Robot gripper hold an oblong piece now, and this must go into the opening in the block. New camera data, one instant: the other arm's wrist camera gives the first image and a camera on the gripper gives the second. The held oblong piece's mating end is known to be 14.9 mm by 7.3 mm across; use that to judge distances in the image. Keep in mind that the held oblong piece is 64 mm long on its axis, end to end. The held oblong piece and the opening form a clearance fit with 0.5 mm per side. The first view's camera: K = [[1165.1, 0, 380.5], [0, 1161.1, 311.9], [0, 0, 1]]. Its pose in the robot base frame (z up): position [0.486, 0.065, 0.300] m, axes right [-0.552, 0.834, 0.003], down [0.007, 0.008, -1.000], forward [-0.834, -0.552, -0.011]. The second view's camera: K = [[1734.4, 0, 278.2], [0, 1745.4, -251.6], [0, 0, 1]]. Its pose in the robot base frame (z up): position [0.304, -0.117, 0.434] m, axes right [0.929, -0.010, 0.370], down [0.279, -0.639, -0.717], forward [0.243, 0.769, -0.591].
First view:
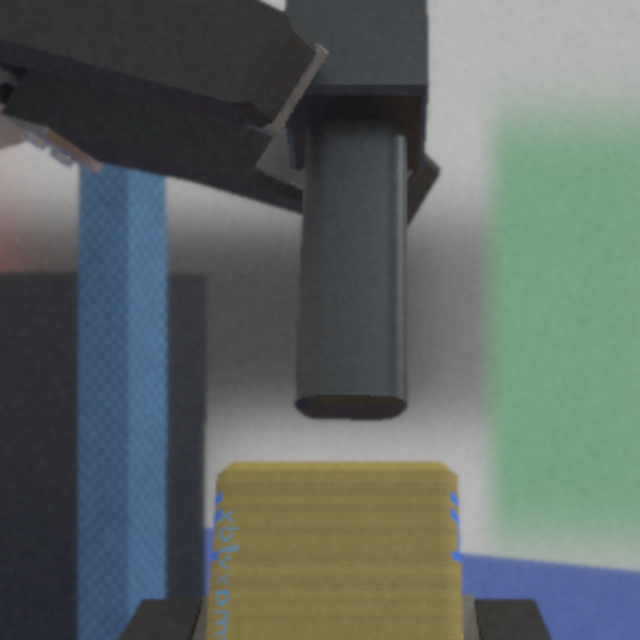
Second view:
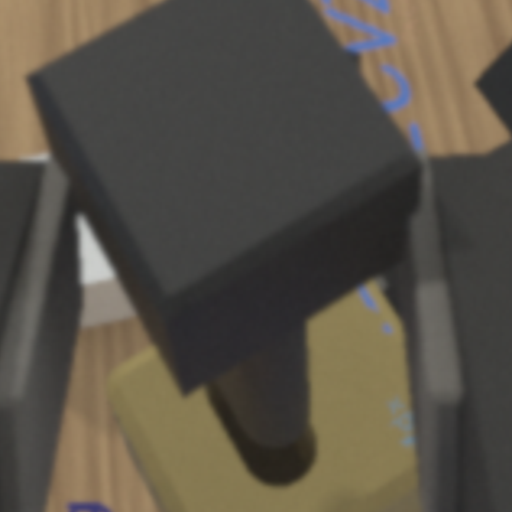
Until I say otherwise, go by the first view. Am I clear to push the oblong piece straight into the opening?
Yes. It's lined up and straight, so guide it straight in.
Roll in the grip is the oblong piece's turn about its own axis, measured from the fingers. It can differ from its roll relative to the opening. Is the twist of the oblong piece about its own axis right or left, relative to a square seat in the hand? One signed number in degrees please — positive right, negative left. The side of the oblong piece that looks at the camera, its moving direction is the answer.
31
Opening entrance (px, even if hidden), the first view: [348, 505]
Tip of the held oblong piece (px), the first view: [351, 412]
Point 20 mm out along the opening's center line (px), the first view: [350, 360]
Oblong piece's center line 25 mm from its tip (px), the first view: [354, 247]
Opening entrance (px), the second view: [260, 413]
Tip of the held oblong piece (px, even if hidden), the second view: [255, 378]
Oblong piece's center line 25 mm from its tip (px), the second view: [244, 296]
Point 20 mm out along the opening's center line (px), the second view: [253, 357]
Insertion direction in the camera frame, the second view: [0.02, 0.58, 0.81]
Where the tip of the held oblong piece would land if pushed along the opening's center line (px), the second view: [259, 412]
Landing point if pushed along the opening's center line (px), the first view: [349, 505]
